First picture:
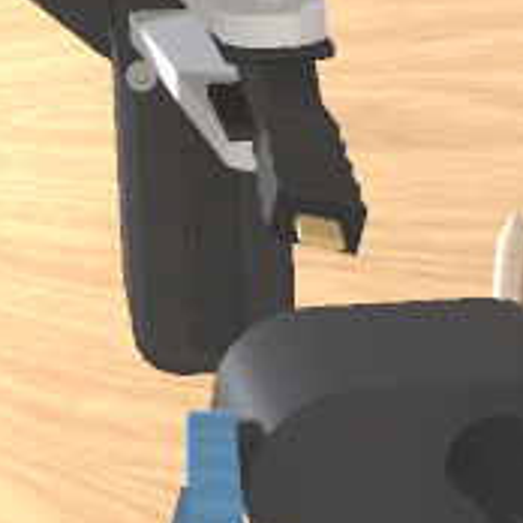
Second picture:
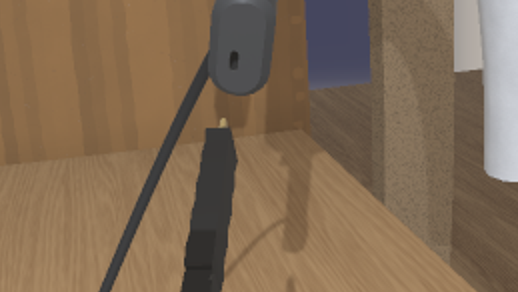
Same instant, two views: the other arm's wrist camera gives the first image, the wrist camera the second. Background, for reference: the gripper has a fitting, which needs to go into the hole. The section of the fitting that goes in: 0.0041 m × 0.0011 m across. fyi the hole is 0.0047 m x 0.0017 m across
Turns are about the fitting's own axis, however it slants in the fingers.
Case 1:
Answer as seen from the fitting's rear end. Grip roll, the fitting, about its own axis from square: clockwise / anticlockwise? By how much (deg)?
15° anticlockwise

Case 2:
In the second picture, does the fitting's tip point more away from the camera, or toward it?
Away
